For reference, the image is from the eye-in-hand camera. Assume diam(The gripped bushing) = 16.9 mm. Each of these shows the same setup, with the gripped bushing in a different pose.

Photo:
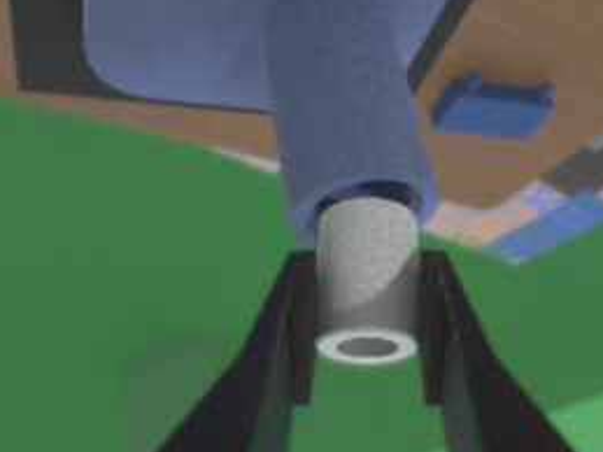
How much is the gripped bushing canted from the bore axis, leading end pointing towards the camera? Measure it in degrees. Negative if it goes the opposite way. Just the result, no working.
-2
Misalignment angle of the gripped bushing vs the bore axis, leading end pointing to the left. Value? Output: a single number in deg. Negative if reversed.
-11
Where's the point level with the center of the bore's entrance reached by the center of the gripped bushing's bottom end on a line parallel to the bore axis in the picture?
[365, 213]
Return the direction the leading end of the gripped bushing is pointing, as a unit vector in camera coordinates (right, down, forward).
[0.00, -0.91, 0.41]

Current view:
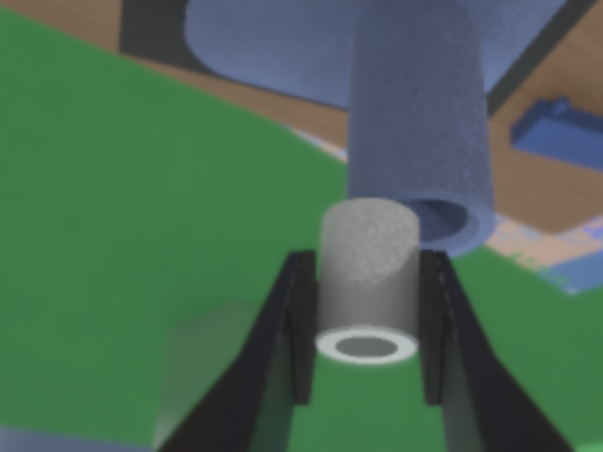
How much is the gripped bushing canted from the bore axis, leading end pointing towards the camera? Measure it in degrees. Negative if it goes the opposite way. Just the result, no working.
-2
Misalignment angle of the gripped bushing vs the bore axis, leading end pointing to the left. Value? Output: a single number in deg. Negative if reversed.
-2
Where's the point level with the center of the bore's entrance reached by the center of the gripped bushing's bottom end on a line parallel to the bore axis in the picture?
[370, 221]
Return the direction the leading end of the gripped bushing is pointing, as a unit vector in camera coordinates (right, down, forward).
[0.03, -0.90, 0.43]
